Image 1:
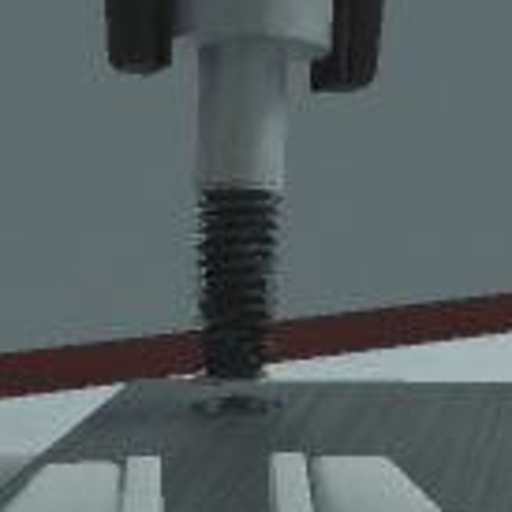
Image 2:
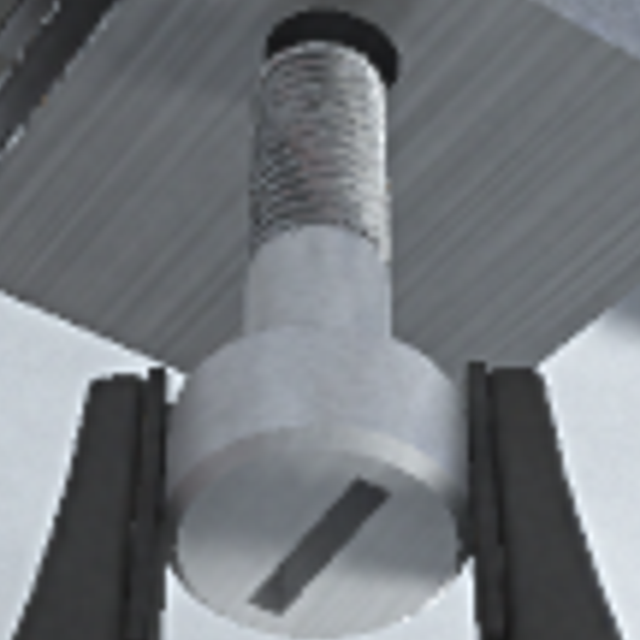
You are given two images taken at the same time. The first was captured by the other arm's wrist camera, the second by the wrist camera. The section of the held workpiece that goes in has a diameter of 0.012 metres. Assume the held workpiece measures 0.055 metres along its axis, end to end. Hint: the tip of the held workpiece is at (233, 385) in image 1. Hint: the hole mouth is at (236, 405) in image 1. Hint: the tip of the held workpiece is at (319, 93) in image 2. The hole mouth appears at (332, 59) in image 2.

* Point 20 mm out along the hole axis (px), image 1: (231, 256)
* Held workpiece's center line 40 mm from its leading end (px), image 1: (242, 79)
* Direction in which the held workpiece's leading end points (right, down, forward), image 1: [-0.03, 0.99, 0.10]
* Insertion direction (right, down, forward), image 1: [0.03, 0.95, 0.30]
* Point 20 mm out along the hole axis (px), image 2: (303, 227)
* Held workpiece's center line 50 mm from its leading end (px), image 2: (317, 494)
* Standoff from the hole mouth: 3.1 mm
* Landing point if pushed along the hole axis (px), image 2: (323, 69)
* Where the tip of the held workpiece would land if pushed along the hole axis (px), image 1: (233, 407)
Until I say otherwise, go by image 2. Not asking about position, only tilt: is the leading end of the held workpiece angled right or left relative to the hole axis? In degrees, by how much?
Left, 6 degrees
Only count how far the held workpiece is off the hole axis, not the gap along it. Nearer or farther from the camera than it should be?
farther
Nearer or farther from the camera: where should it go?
nearer
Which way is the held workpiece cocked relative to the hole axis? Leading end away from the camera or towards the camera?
Away
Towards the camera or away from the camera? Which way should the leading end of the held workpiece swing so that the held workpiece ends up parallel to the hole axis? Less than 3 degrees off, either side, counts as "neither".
Towards
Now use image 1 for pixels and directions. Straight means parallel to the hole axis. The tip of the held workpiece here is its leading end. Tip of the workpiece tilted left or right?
Left
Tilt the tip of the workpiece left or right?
Right
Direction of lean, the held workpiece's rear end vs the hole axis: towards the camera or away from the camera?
Away
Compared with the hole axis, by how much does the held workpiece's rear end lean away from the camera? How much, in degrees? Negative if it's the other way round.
12
